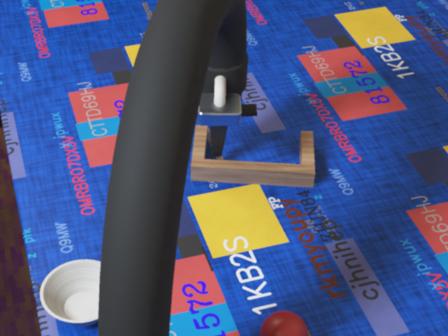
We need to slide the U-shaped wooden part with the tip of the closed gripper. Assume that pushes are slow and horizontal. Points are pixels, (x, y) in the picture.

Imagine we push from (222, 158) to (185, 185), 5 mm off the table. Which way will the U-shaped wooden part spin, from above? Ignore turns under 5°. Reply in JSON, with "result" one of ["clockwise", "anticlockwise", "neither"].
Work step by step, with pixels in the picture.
In the picture, it goes mostly left.
The center of mass is at (252, 162). Projected to the push's height, it's at (252, 167).
The push's line passes above the center of mass.
Pushing left, above the center of mass, turns it counterclockwise.
Answer: {"result": "anticlockwise"}
